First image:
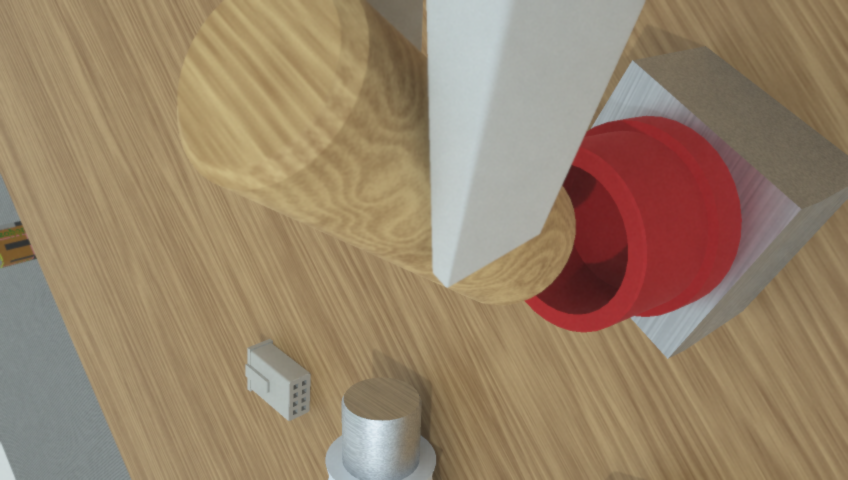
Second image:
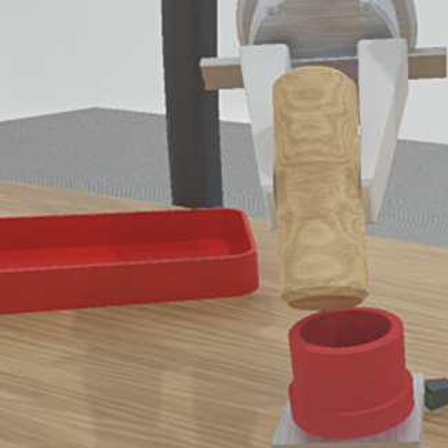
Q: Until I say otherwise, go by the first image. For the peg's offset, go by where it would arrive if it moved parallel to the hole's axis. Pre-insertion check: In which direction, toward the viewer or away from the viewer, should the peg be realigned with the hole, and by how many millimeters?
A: Toward the viewer, 4.0 mm

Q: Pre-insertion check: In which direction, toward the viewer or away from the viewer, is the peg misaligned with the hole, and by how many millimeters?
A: Away from the viewer, 4.0 mm

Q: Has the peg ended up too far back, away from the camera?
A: Yes

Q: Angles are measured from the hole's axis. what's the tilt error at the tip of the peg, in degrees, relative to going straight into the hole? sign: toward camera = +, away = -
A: -27.4°

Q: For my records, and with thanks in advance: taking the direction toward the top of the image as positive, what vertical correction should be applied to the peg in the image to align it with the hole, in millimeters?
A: -3.3 mm

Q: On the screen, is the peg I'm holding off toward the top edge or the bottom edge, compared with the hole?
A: top

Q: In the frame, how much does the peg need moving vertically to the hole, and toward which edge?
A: 3.3 mm, toward the bottom edge

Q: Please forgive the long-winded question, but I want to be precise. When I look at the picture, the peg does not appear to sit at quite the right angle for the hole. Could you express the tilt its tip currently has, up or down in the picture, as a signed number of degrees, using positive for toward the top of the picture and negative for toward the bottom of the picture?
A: -20.1°
